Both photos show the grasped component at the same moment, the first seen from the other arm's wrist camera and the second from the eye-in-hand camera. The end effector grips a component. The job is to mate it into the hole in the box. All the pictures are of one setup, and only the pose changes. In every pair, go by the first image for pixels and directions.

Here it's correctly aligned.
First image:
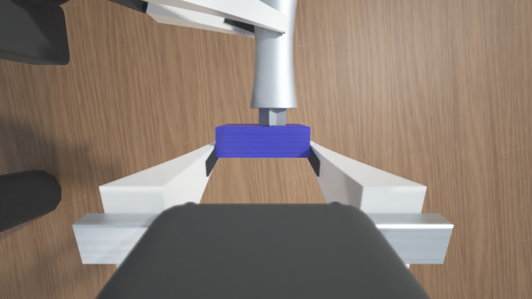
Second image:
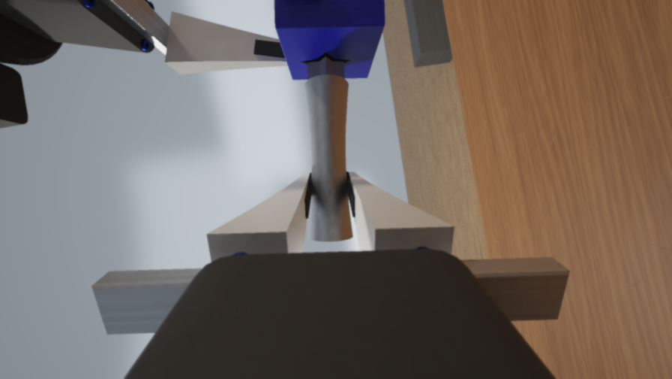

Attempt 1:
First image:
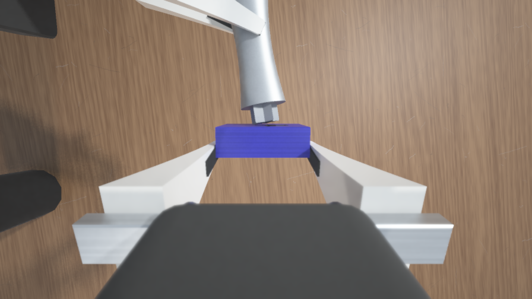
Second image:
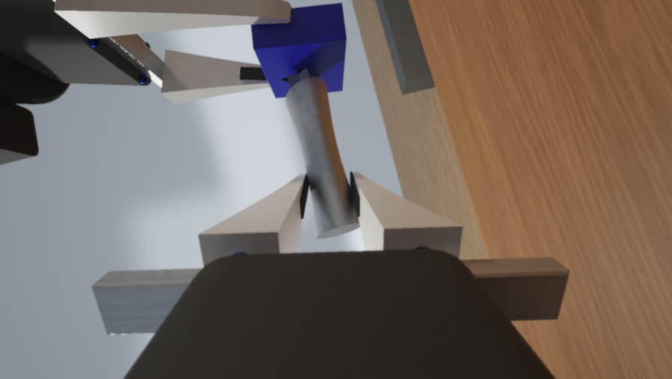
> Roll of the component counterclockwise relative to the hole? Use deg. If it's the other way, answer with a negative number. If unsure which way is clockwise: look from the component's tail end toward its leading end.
-22
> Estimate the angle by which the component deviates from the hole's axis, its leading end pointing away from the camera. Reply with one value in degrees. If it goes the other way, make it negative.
-7

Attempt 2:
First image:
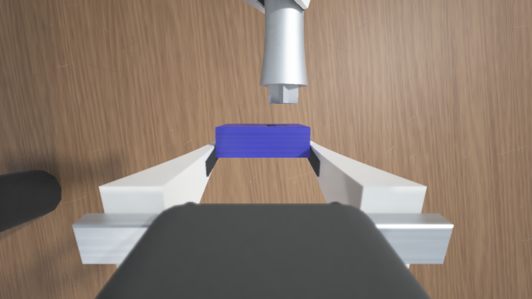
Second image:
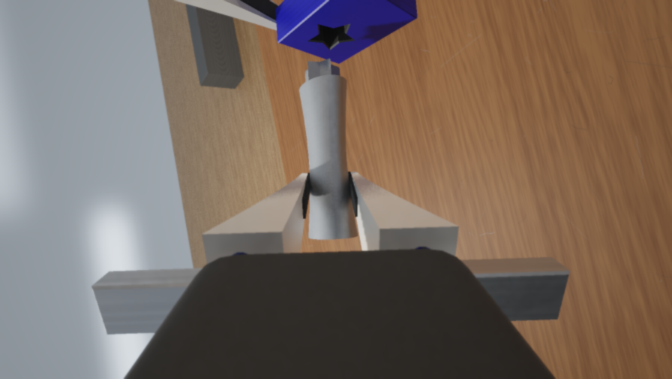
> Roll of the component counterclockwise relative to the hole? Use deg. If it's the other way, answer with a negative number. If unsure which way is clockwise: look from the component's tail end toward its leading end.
12
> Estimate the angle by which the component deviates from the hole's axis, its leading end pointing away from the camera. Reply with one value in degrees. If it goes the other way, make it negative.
0

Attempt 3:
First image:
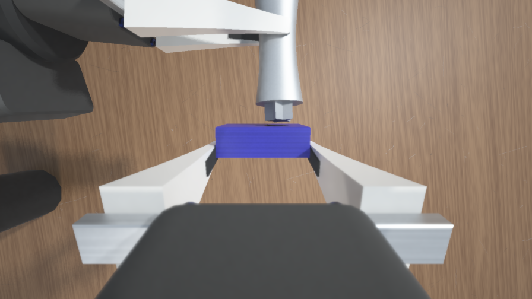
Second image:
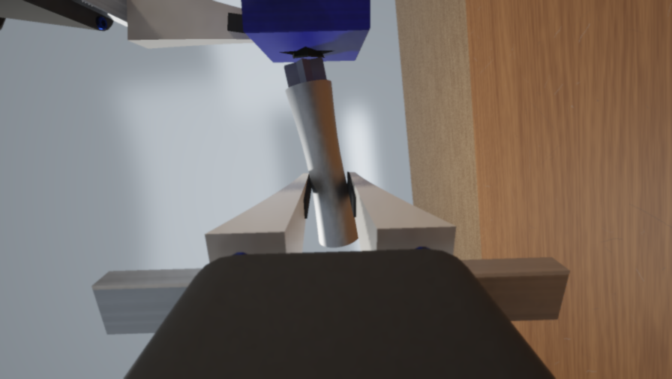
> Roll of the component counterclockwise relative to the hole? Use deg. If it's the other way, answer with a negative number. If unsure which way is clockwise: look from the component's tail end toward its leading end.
0
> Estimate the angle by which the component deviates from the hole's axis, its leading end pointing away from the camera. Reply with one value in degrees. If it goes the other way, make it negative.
-10

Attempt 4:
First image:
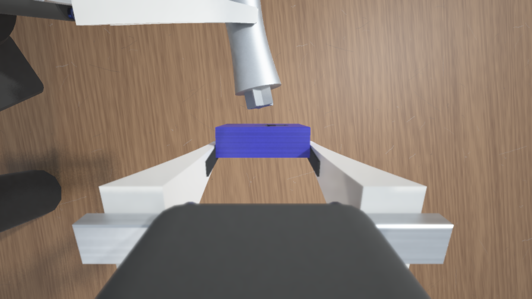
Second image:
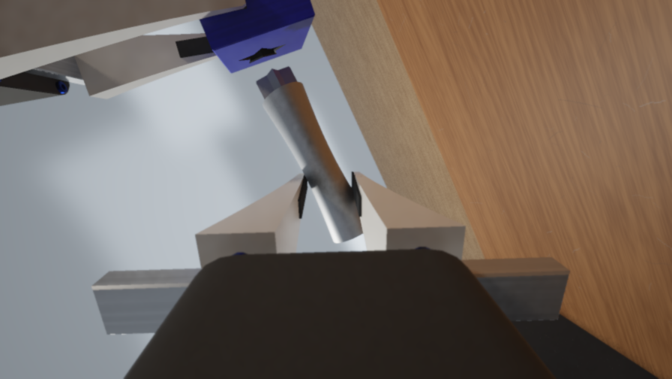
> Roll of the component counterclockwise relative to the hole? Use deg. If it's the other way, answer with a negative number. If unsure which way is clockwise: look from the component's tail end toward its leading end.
-3
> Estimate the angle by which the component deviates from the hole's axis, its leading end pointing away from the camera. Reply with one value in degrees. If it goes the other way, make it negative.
-5

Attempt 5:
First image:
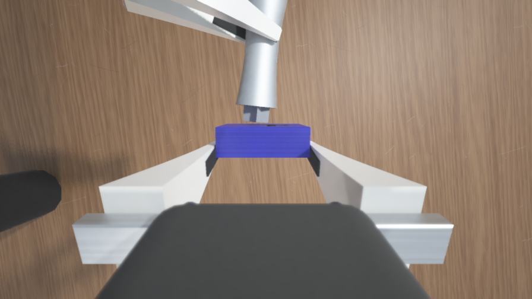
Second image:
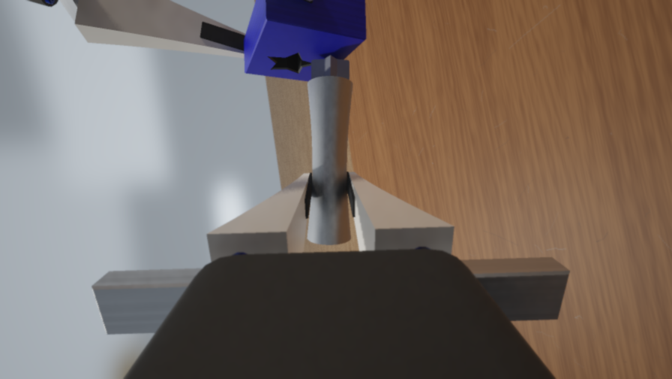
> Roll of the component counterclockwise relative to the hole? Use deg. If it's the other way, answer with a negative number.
24
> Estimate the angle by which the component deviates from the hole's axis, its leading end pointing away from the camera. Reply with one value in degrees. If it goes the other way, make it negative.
0
